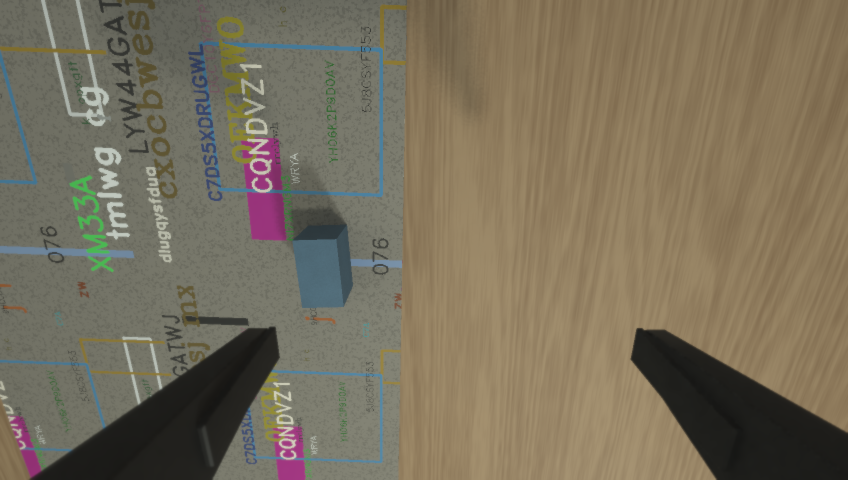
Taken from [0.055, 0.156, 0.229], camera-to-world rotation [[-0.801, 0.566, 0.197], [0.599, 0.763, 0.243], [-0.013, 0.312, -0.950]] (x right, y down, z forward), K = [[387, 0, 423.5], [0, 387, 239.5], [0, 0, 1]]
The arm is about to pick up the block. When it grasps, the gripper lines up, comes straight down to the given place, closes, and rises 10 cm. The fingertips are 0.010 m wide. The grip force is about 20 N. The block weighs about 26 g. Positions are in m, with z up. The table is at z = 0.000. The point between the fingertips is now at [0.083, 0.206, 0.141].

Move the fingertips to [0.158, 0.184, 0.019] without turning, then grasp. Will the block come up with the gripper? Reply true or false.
true
